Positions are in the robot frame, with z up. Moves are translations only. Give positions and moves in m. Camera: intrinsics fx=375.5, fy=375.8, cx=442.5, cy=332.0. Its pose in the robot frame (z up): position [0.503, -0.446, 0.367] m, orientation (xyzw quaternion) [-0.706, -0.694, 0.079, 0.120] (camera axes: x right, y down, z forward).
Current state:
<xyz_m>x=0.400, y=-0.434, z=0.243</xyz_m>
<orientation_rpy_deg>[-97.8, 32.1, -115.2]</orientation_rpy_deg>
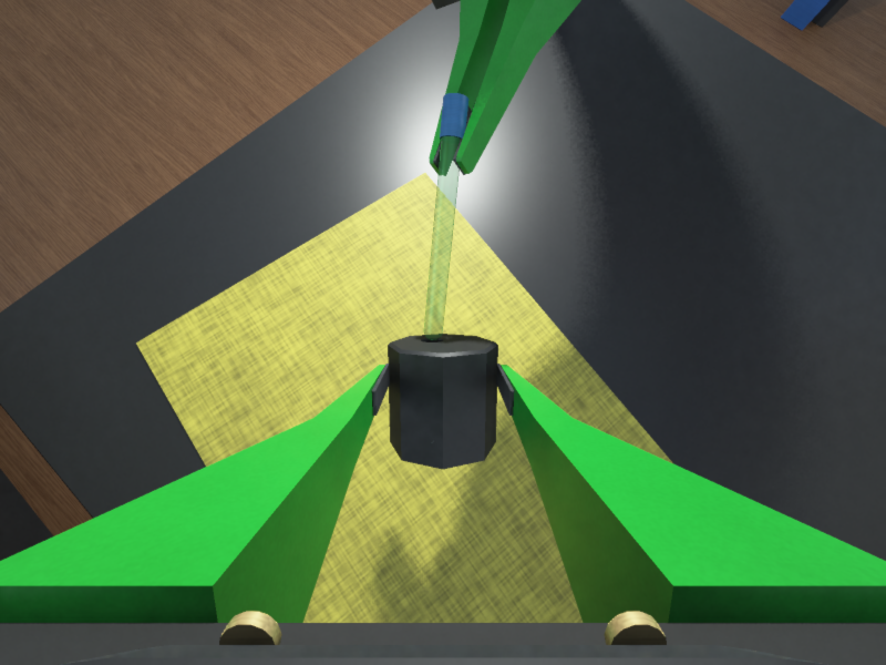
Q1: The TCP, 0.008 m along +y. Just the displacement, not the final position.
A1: x=0.000, y=0.008, z=0.000

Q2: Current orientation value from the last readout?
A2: [-97.8, 32.1, -115.2]
